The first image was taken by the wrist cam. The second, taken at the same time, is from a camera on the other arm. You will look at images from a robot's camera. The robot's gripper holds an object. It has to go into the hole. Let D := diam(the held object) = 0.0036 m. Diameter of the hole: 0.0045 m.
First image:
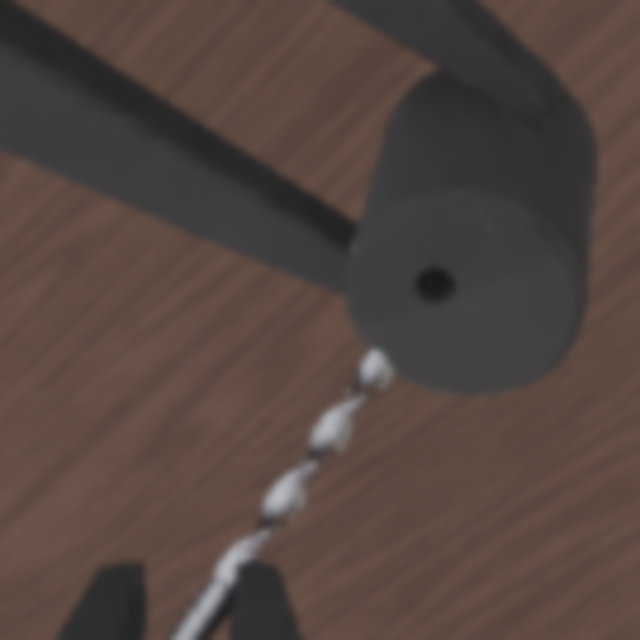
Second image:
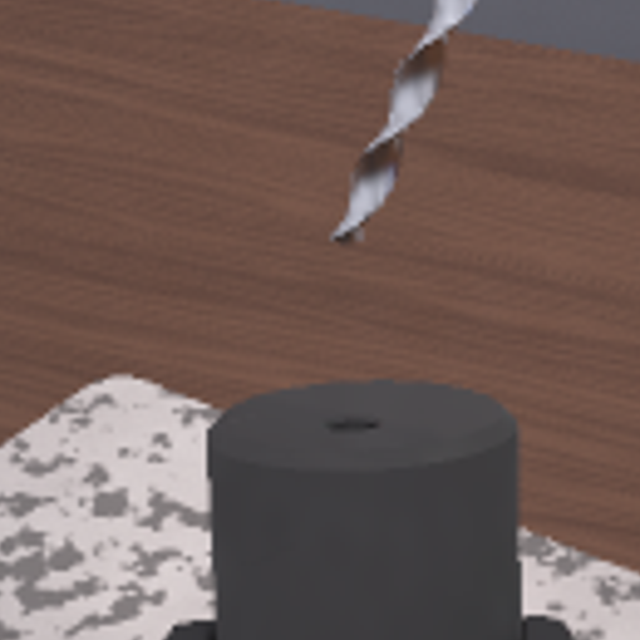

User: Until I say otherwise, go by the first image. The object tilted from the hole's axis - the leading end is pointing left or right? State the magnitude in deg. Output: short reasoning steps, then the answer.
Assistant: Leading end at (383, 361)
30 mm back along its center line: (229, 581)
If it were straight, that would be at (340, 544)
The difference has a component of 104.0 px left
At about 10.57 px/mm, that's 104.0 / 10.57 = 9.8 mm
Its rear end leans asin(9.8 / 30) = 19° that way, so its leading end points right
=> right, 19 deg
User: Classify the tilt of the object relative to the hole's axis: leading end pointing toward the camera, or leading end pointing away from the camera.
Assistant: toward
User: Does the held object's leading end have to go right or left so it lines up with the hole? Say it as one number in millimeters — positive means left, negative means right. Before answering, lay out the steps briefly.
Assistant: Leading end at (383, 361), hole at (435, 286)
Gap along the axis ≈ 17.1 mm
Pushed straight in, it lands at (402, 276)
Its miss has a component of 33.8 px left
Scale that way ≈ 8.85 px/mm
Offset = 33.8 / 8.85 = 3.8 mm
=> -3.8
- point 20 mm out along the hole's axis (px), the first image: (414, 388)
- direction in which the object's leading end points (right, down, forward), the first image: [0.48, -0.69, 0.53]
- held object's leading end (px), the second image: (346, 237)
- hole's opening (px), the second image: (351, 423)
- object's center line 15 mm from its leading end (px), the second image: (415, 84)
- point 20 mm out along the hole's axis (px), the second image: (343, 197)
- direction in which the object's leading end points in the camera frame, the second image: [-0.42, 0.81, 0.41]
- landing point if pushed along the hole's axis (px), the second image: (353, 434)
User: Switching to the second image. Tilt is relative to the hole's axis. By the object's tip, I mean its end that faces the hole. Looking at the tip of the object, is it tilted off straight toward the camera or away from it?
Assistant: Away
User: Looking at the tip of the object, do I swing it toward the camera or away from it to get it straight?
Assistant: Toward
